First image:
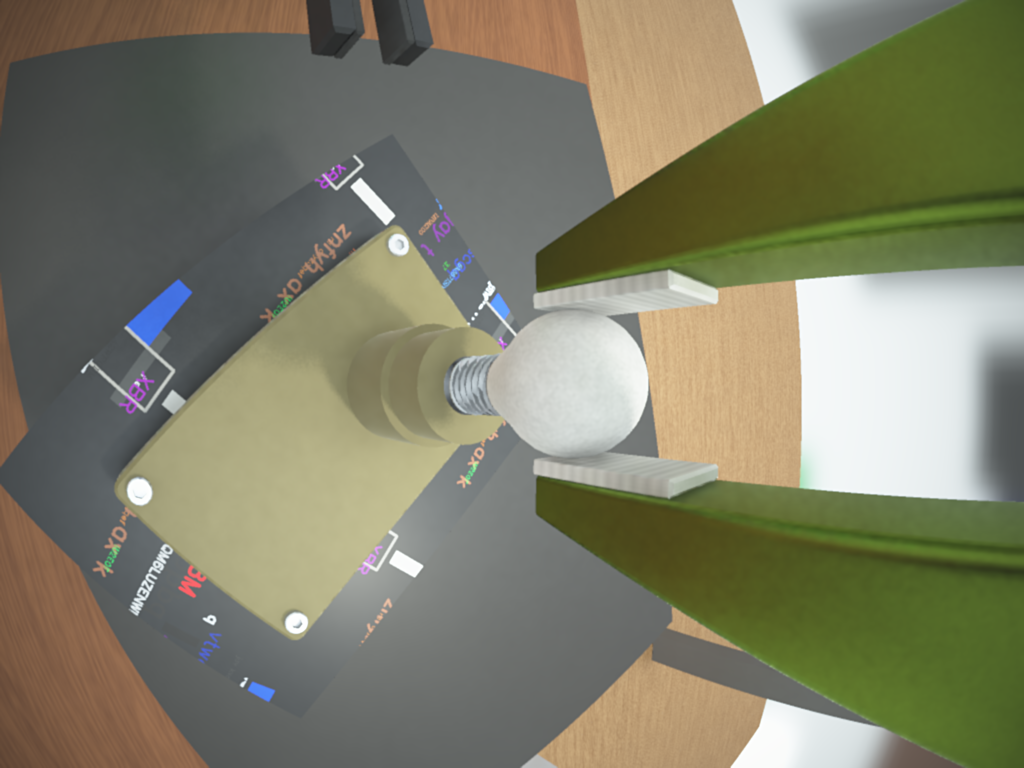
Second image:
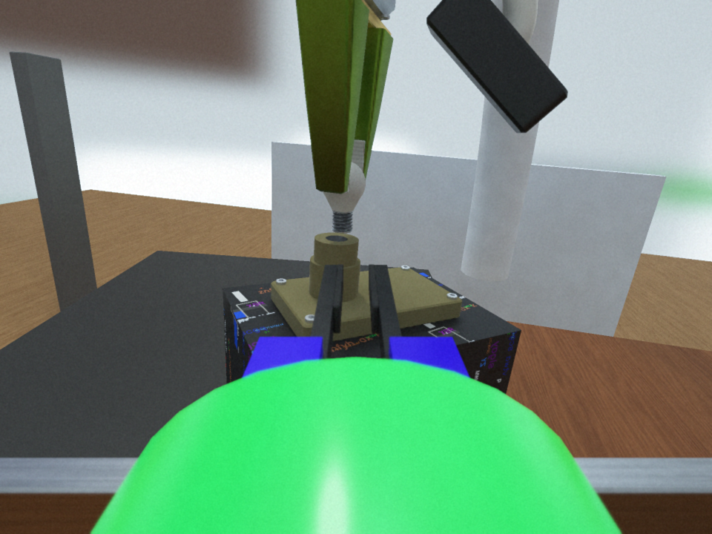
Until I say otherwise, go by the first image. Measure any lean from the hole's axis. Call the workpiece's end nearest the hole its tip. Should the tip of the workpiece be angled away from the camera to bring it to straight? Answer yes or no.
yes

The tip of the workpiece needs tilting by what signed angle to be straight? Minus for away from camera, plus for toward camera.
-2°

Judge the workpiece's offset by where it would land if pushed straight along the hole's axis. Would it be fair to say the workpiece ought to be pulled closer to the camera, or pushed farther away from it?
pushed
